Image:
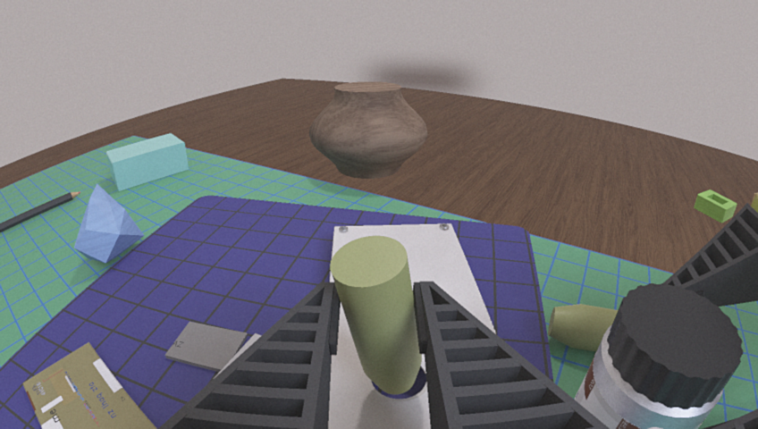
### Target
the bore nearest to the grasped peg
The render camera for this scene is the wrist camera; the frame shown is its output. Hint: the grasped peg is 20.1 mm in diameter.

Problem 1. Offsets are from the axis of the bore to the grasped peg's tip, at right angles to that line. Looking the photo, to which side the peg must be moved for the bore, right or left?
Right
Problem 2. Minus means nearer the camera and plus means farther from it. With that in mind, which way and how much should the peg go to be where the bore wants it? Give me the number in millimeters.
+4 mm
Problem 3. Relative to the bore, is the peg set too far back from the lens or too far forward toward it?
Too far forward toward the lens, 4 mm.
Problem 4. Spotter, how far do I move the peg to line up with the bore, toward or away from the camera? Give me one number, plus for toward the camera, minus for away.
-4 mm
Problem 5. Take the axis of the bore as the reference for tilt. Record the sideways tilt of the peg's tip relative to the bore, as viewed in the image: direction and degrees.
Right, 9°
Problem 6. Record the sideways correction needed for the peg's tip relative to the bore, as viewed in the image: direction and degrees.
Left, 9°
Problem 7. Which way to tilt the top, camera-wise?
Away from the camera.
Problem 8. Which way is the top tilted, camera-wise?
Toward the camera.
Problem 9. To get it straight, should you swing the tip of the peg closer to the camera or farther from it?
closer
